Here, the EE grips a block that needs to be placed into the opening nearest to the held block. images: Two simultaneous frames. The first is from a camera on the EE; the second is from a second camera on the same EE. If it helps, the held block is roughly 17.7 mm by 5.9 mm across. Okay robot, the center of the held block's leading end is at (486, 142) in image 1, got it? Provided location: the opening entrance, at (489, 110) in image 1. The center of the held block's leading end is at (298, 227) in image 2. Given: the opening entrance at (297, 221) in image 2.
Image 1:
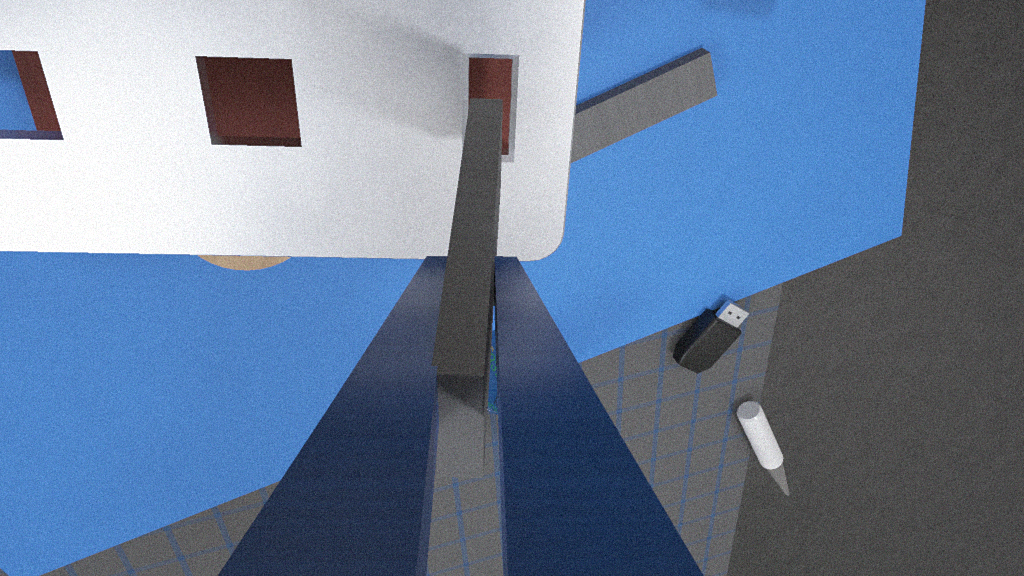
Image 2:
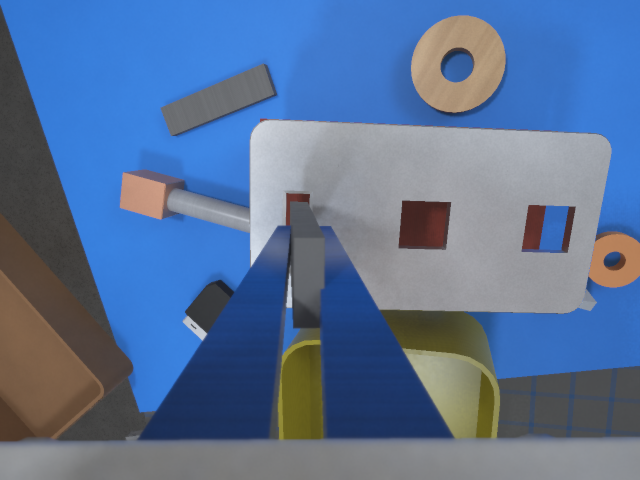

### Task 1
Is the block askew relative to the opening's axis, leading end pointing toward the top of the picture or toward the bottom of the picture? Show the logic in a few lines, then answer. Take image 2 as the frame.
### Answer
Leading end at (298, 227)
50 mm back along its center line: (304, 259)
If it were straight, that would be at (293, 273)
The difference has a component of 13.8 px toward the top of the picture
At about 4.09 px/mm, that's 13.8 / 4.09 = 3.4 mm
Its back end leans asin(3.4 / 50) = 4° that way, so its leading end points toward the bottom of the picture
Answer: down
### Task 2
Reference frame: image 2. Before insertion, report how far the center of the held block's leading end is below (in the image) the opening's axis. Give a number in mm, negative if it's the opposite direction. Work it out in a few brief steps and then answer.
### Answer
Leading end at (298, 227), opening at (297, 221)
Gap along the axis ≈ 14.2 mm
Pushed straight in, it lands at (299, 219)
Its miss has a component of 2.2 px toward the top of the picture
Scale that way ≈ 2.66 px/mm
Offset = 2.2 / 2.66 = 0.8 mm
Answer: -0.8
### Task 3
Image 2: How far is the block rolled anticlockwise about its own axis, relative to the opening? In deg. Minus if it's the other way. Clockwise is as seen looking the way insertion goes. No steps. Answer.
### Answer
1
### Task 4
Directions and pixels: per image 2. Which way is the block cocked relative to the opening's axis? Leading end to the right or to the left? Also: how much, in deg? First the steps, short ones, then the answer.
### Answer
Leading end at (298, 227)
50 mm back along its center line: (304, 259)
If it were straight, that would be at (293, 273)
The difference has a component of 10.9 px to the right
At about 4.29 px/mm, that's 10.9 / 4.29 = 2.5 mm
Its back end leans asin(2.5 / 50) = 3° that way, so its leading end points to the left
Answer: 3 deg left
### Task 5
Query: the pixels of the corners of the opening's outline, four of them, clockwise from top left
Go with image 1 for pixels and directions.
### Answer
(468, 59), (513, 60), (508, 157), (467, 156)
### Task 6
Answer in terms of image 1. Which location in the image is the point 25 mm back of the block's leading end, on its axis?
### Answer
(479, 214)
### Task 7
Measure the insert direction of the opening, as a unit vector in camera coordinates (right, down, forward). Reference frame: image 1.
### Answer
[-0.03, -0.56, 0.83]
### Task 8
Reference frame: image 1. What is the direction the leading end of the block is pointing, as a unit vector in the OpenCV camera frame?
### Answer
[0.02, -0.62, 0.79]
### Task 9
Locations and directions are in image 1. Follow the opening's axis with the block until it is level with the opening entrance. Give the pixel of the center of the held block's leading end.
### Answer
(485, 114)
